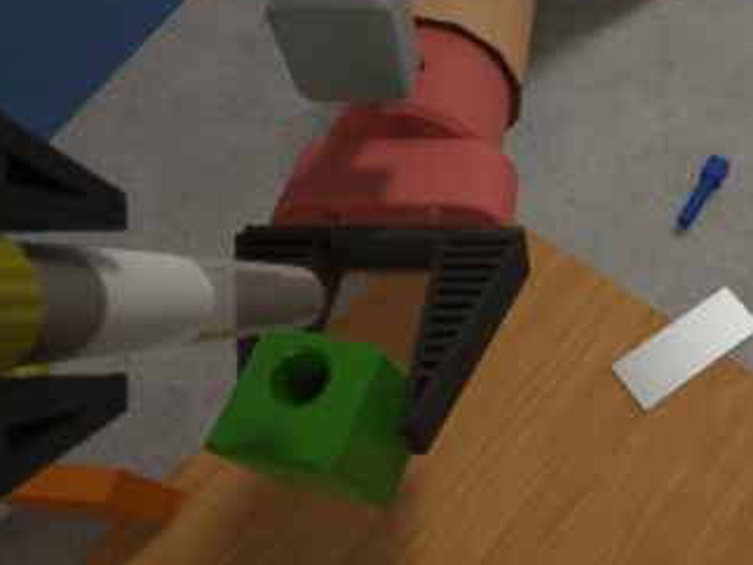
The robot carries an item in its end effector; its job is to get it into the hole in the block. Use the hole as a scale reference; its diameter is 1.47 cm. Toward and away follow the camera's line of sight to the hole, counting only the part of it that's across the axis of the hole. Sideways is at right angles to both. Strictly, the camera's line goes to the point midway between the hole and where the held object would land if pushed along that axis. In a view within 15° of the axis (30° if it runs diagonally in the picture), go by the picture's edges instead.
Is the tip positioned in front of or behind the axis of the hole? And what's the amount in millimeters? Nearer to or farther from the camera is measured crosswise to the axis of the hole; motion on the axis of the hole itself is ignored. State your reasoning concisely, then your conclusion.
Tip at (292, 298), hole at (296, 377)
Gap along the axis ≈ 34.0 mm
Pushed straight in, it lands at (352, 357)
Its miss has a component of 23.3 px toward the viewer
Scale that way ≈ 3.38 px/mm
Offset = 23.3 / 3.38 = 6.9 mm
=> In front, 6.9 mm

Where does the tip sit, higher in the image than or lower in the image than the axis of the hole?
Higher

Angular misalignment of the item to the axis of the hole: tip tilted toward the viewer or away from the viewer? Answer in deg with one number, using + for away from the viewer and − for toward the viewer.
24

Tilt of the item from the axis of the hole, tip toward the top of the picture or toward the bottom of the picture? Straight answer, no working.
Up
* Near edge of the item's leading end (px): (317, 315)
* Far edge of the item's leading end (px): (268, 281)
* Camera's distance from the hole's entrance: 20.4 cm
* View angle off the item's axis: 20 degrees
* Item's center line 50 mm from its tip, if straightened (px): (143, 149)
